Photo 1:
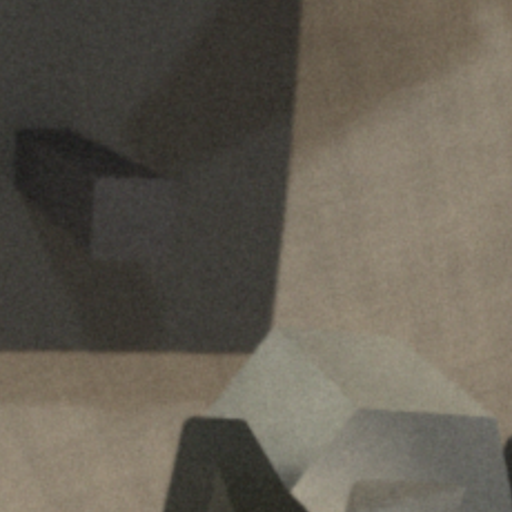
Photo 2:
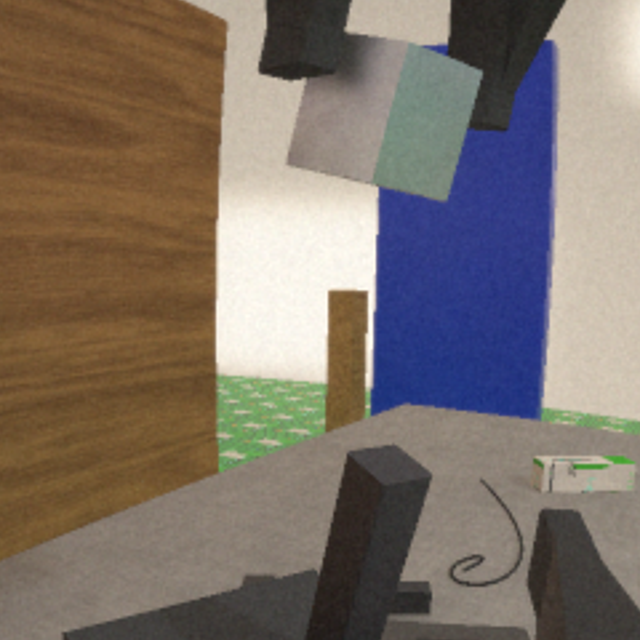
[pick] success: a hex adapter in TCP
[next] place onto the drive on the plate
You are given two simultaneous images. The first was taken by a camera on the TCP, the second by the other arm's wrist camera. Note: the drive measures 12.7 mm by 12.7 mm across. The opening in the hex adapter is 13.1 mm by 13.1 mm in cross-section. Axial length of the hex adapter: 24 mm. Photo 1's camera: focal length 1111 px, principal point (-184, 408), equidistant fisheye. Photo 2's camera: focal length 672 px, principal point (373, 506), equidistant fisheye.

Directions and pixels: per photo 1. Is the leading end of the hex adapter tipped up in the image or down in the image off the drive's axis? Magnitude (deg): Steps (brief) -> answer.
Leading end at (312, 442)
10 mm back along its center line: (344, 480)
If it were straight, that would be at (348, 477)
The difference has a component of 2.6 px down in the image
At about 8.6 px/mm, that's 2.6 / 8.6 = 0.3 mm
Its tail end leans asin(0.3 / 10) = 2° that way, so its leading end points up in the image
Answer: up, 2 degrees

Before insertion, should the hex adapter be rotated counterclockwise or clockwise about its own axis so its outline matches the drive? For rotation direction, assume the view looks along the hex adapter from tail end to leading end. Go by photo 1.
counterclockwise

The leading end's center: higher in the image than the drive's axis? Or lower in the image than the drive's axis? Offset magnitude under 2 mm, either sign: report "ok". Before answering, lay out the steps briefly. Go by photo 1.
Leading end at (312, 442), drive at (133, 219)
Gap along the axis ≈ 50.5 mm
Pushed straight on, it lands at (179, 318)
Its miss has a component of 98.0 px down in the image
Scale that way ≈ 6.33 px/mm
Offset = 98.0 / 6.33 = 15.5 mm
Answer: lower

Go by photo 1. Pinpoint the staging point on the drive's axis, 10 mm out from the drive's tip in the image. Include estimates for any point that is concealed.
(152, 233)

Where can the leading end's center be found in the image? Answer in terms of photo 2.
(363, 180)

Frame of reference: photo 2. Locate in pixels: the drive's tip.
(390, 463)

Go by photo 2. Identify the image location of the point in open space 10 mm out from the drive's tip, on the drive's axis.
(402, 417)

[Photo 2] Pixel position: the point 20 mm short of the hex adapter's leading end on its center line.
(391, 74)

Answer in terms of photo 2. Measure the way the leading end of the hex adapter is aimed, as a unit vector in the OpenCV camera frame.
[-0.24, 0.85, 0.47]

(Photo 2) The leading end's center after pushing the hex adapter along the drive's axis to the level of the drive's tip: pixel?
(309, 431)
